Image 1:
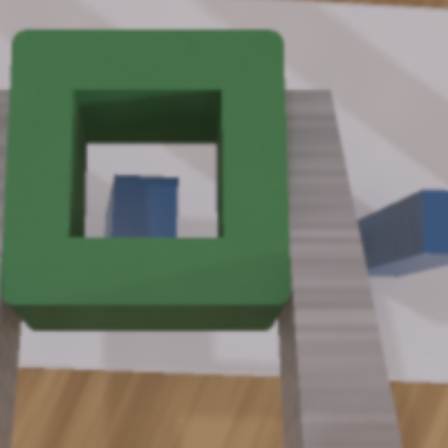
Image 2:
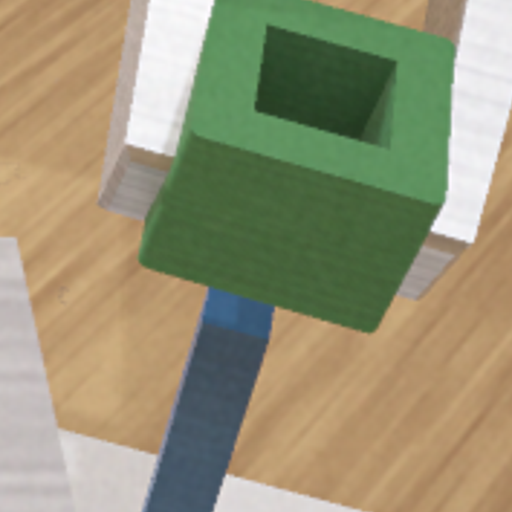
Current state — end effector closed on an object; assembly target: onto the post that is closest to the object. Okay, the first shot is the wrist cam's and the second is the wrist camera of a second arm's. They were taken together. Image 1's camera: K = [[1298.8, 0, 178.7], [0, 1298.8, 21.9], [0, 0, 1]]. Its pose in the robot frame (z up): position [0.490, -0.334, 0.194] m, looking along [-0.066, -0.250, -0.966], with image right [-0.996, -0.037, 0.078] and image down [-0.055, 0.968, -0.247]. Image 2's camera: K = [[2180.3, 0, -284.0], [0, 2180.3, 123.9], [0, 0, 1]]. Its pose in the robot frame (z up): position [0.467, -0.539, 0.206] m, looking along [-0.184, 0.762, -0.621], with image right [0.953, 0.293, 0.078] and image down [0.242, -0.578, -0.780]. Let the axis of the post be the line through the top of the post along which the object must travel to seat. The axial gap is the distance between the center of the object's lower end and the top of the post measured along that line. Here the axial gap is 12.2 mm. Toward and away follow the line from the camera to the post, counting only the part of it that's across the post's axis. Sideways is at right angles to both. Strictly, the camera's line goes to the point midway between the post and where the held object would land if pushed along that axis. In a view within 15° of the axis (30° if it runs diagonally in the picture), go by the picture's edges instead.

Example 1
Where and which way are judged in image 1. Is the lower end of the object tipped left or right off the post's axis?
Right
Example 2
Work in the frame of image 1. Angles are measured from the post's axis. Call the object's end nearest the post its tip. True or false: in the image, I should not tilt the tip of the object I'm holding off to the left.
False
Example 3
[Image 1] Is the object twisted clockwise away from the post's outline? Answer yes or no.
No
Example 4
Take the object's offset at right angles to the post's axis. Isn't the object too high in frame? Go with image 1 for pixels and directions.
No
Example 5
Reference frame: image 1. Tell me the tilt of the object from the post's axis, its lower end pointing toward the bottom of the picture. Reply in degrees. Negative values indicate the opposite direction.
6
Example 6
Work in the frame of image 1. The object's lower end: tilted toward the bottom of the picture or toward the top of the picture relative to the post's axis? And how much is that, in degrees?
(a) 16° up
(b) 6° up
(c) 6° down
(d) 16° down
c
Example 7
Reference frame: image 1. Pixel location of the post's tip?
[145, 208]
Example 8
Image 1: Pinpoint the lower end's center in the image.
[151, 208]
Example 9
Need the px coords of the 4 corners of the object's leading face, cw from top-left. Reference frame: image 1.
[34, 92], [269, 92], [275, 332], [25, 332]
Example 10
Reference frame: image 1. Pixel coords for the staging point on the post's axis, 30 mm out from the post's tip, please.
[162, 172]
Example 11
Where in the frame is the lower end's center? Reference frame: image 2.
[266, 218]
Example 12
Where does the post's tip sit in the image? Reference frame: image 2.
[239, 309]
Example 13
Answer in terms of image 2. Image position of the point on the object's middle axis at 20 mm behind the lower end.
[326, 85]
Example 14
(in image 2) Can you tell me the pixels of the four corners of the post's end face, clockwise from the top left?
[210, 279], [276, 296], [269, 339], [201, 322]
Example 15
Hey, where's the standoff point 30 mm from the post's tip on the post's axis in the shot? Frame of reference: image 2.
[306, 94]
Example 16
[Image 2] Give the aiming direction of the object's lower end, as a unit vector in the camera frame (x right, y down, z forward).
[-0.13, 0.70, 0.71]
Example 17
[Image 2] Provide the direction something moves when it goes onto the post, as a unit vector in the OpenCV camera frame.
[-0.08, 0.78, 0.62]
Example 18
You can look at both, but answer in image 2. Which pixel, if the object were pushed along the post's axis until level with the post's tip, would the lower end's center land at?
[240, 301]
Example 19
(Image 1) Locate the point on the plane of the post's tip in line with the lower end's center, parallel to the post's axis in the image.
[145, 220]
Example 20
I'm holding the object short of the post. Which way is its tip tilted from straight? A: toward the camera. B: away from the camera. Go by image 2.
B
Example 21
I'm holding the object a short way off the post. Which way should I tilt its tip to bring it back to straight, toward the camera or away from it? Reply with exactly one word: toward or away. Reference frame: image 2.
toward
